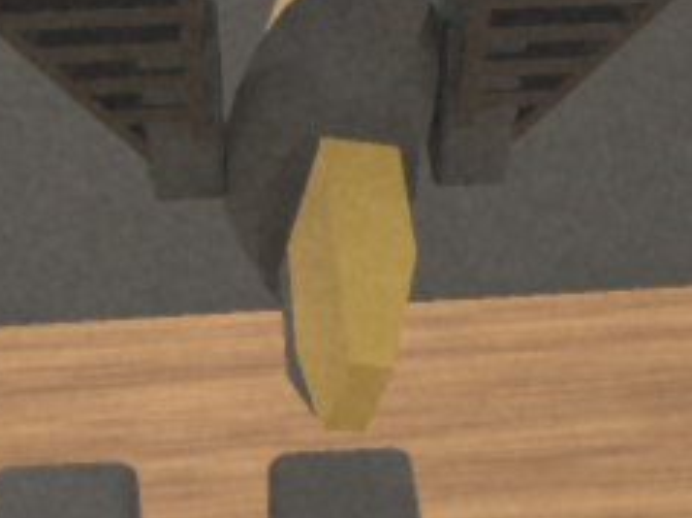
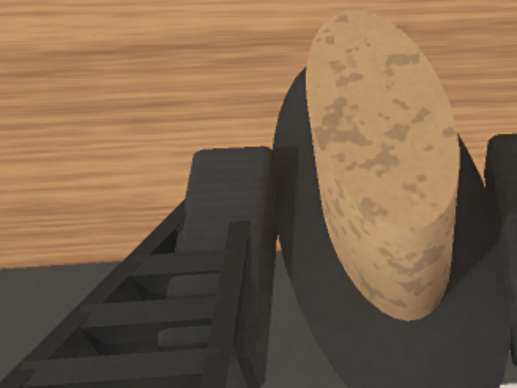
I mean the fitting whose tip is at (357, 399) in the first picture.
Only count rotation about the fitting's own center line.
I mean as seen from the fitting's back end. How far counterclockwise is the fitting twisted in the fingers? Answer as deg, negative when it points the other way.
13

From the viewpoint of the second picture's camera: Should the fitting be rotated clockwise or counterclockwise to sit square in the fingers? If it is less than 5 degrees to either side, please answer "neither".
Clockwise

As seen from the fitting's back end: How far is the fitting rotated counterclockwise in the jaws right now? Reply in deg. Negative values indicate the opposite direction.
13

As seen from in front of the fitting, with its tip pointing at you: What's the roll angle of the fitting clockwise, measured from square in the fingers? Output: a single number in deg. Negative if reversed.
13
